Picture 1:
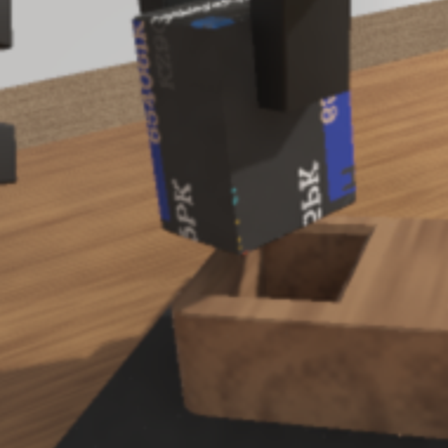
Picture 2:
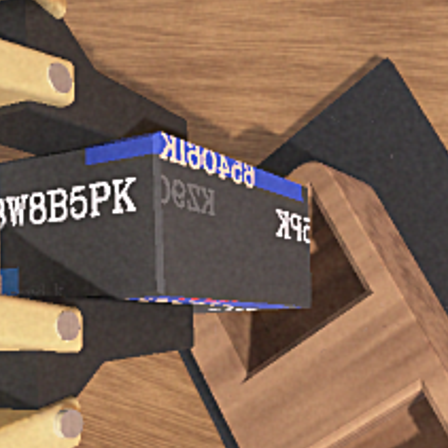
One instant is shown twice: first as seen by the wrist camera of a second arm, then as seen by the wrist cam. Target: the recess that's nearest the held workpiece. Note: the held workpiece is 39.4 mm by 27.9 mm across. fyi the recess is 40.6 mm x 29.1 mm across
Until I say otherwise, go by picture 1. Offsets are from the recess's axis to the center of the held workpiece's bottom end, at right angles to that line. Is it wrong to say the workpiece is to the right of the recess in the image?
Yes
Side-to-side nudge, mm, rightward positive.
7.2 mm
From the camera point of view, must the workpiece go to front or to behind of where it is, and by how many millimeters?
To front, 3.3 mm
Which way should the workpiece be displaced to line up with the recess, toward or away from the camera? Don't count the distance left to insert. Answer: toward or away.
toward
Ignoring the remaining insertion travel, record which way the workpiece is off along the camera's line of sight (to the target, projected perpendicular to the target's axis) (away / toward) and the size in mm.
Away, 3.3 mm
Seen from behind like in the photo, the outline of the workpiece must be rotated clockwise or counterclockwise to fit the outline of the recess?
counterclockwise
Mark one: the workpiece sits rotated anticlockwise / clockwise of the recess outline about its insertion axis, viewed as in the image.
clockwise
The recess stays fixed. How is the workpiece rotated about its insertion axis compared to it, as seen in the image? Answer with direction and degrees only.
clockwise 29 degrees
